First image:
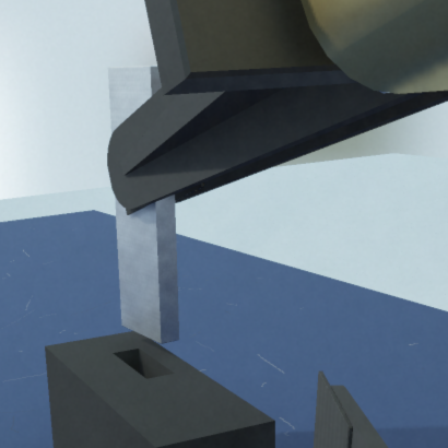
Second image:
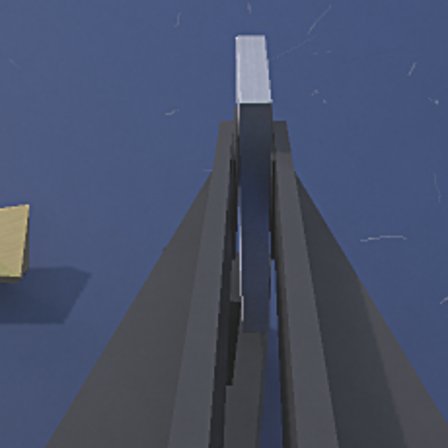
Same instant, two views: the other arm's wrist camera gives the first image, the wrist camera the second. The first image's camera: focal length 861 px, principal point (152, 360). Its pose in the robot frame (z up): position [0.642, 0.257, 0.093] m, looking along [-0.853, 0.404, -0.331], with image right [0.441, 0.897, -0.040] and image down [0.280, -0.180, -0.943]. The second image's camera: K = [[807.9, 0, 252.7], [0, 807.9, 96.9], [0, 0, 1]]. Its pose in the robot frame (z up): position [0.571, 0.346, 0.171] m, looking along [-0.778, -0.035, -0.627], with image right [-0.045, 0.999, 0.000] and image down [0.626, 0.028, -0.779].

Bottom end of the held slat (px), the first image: (149, 332)
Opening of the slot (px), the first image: (142, 362)
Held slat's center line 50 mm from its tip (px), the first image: (140, 115)
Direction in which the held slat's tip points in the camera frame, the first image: [0.04, 0.94, 0.33]
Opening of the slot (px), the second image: (220, 340)
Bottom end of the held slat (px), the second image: (252, 296)
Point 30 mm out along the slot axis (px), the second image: (216, 244)
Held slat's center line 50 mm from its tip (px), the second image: (252, 115)
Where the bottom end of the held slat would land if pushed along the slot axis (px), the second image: (252, 307)
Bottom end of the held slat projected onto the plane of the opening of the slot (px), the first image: (150, 347)
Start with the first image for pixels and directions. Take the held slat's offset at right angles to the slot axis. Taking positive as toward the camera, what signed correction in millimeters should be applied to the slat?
+10 mm
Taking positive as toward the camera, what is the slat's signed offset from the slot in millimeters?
-10 mm
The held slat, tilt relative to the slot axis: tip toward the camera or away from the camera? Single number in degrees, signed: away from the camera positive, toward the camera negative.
0.0
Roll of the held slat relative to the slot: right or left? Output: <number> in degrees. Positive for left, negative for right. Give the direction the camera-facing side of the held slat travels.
-7.3
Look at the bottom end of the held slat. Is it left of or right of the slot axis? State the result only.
Right
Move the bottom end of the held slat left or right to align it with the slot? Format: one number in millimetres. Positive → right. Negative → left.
-2
